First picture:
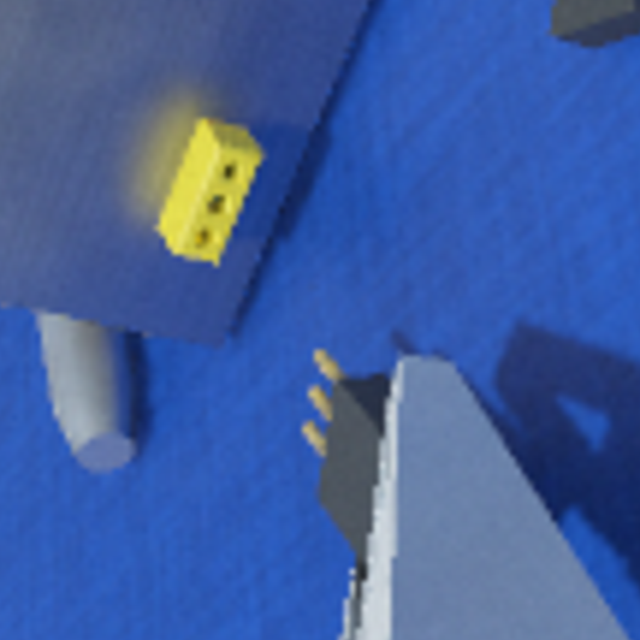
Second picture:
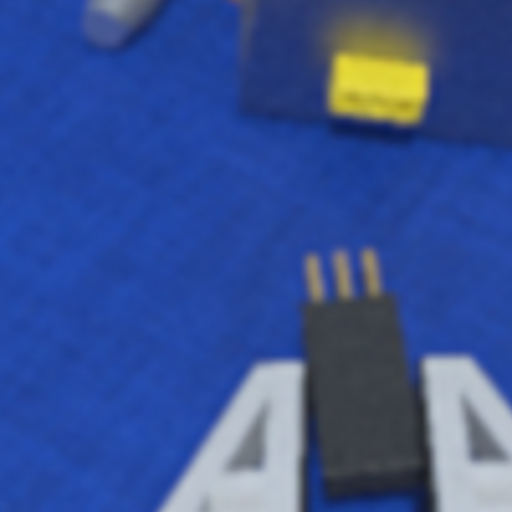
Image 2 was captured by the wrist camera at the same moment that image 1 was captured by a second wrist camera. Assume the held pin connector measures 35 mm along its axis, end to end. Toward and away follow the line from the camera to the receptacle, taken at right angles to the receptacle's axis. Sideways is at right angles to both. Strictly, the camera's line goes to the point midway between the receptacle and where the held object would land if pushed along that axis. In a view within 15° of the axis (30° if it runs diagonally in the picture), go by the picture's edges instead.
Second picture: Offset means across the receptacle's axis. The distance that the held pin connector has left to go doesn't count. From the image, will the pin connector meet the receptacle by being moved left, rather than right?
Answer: No

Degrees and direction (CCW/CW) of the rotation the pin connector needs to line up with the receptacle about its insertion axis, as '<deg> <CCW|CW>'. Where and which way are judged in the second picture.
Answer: 13 CW

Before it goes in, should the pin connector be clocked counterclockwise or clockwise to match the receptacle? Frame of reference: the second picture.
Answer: clockwise

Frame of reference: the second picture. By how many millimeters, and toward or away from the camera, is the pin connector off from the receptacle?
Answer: 2 mm away from the camera.

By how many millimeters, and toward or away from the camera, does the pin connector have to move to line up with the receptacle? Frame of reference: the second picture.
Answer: 2 mm toward the camera.

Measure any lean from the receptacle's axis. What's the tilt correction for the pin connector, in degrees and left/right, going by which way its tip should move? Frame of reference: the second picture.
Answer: 6° right

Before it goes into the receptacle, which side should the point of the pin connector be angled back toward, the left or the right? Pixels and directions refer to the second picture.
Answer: It should be angled back toward the right.

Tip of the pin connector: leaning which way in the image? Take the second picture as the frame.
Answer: Left
